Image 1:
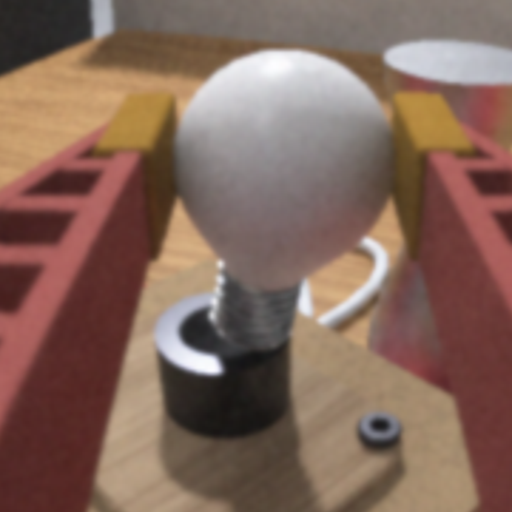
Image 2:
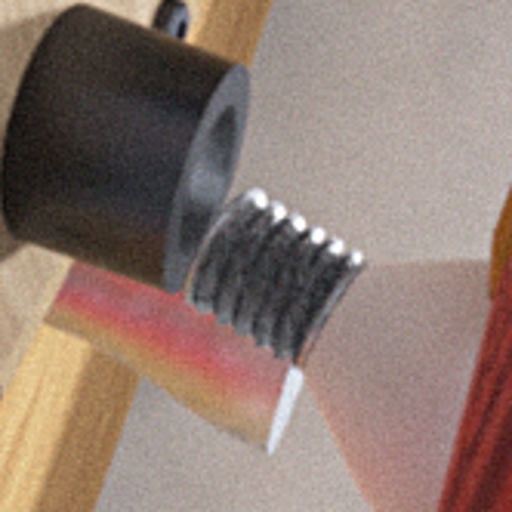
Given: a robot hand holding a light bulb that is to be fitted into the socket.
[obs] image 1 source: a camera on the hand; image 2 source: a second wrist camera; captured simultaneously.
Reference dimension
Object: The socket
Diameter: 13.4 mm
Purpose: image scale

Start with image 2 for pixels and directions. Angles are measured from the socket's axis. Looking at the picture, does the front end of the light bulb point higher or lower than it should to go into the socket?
higher

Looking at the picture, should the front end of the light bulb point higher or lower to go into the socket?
lower

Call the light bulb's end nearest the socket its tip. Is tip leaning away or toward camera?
away

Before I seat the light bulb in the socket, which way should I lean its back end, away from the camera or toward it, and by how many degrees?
Away from the camera, by 6 degrees.

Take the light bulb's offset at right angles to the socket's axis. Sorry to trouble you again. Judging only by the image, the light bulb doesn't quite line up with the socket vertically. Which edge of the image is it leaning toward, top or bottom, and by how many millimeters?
Bottom, 5 mm
